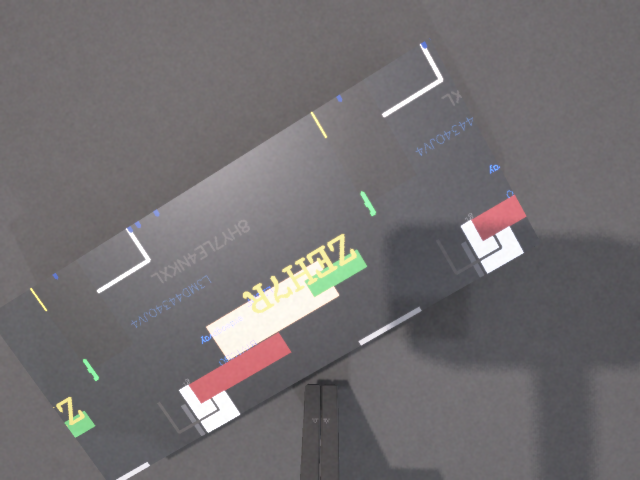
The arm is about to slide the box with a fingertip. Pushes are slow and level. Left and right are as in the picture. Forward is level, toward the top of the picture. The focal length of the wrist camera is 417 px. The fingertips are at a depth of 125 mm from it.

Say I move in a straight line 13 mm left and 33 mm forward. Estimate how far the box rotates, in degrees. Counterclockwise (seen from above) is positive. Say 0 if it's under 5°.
0

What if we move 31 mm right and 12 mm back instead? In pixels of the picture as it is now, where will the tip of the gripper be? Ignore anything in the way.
(421, 437)

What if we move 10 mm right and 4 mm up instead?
(354, 405)

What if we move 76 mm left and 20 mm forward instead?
(65, 333)
